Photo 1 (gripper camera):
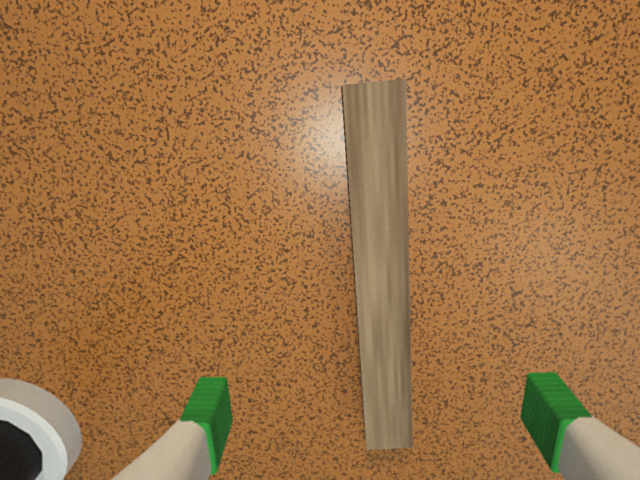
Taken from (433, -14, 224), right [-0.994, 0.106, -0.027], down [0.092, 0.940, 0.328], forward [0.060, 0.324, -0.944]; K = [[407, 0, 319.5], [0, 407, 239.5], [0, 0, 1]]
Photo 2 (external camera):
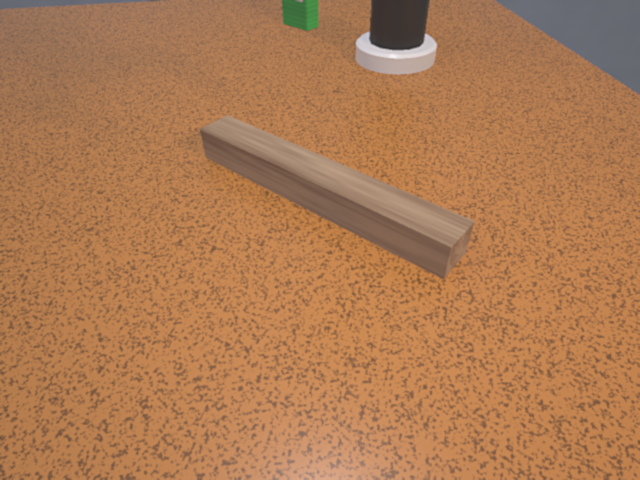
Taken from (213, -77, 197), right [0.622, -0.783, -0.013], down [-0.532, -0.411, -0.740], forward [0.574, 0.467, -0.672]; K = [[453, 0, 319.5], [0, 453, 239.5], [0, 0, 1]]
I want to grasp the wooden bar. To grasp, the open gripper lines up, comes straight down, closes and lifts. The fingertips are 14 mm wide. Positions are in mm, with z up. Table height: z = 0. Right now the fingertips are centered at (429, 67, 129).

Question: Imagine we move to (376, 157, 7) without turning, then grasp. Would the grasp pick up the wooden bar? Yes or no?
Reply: No

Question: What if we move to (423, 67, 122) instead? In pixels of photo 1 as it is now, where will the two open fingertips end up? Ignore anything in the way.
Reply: (255, 382) and (533, 378)

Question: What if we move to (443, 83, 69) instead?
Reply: (237, 335) and (426, 332)

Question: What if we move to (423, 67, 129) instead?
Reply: (249, 398) and (542, 394)
